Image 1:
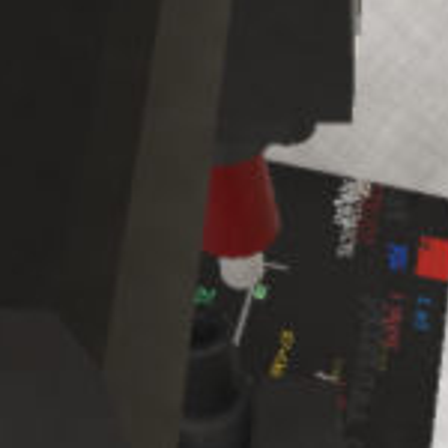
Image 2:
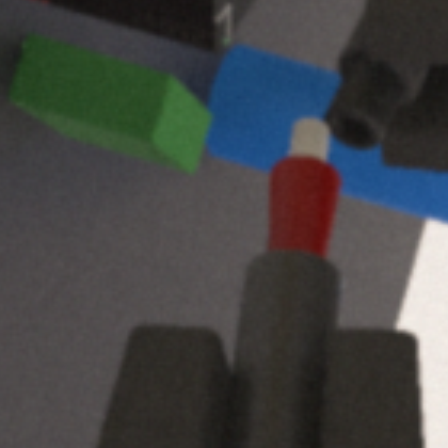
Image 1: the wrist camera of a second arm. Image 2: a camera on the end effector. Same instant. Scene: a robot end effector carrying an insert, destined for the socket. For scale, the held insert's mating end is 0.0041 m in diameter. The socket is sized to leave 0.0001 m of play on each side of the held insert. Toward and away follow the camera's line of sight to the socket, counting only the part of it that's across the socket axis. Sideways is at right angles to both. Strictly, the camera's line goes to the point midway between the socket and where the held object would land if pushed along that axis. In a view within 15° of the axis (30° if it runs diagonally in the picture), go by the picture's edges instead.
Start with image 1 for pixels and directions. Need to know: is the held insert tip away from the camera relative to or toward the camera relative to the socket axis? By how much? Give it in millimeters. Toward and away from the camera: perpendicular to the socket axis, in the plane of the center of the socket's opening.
away, 1.5 mm
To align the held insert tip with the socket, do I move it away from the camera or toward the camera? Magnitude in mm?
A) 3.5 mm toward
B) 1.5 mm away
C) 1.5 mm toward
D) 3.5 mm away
C
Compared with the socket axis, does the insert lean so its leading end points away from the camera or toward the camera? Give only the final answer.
away
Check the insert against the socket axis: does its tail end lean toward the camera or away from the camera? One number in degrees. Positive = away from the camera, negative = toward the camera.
-16.8
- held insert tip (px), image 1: (242,272)
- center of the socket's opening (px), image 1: (195,329)
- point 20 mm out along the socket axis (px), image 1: (167,153)
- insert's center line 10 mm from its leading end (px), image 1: (233,206)
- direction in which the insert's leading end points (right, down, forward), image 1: [-0.04, 0.49, 0.87]
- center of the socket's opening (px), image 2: (351,130)
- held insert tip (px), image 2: (311,129)
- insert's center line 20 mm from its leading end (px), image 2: (295,268)
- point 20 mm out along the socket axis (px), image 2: (289,260)
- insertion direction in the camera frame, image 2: [0.29, -0.82, 0.49]
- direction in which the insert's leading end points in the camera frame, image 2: [0.00, -0.85, 0.53]
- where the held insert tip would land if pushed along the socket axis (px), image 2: (327,97)
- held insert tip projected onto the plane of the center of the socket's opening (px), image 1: (247,314)
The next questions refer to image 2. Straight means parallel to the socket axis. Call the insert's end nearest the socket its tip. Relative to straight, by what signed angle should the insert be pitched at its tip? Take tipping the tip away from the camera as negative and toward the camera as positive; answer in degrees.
+8.3°
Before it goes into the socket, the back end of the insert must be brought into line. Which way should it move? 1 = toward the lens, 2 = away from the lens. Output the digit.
2
